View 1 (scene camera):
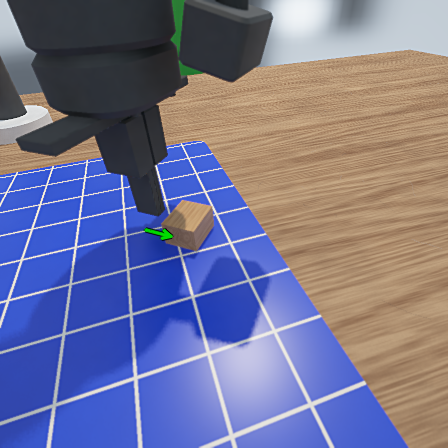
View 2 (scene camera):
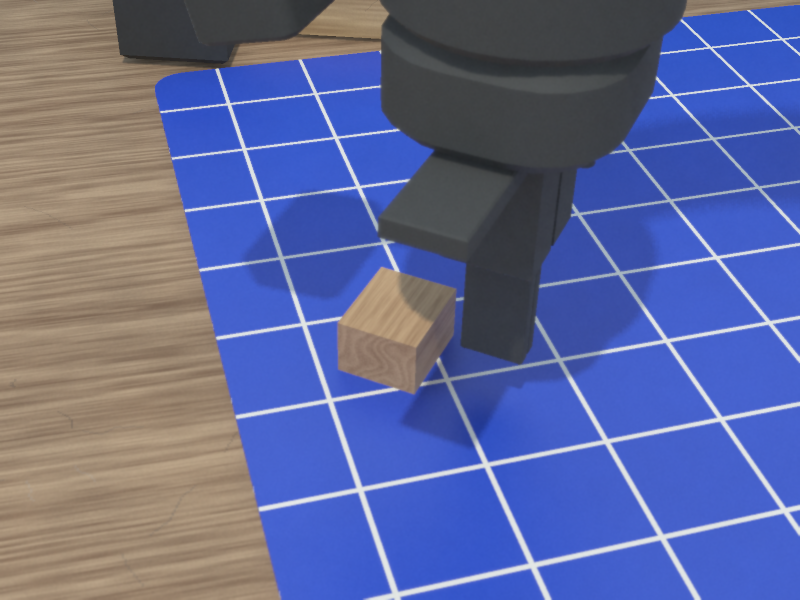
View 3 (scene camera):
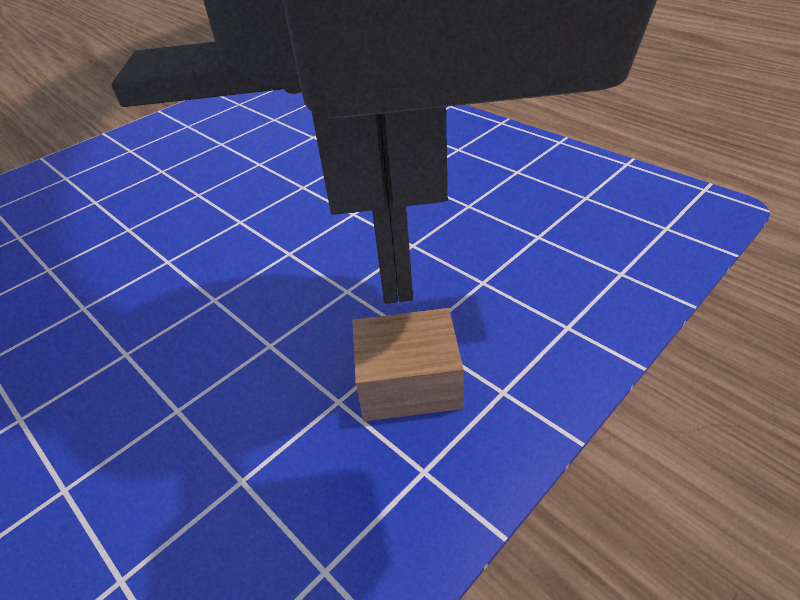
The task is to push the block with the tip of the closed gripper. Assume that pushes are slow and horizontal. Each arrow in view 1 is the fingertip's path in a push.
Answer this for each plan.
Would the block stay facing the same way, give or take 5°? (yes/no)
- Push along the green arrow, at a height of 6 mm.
no
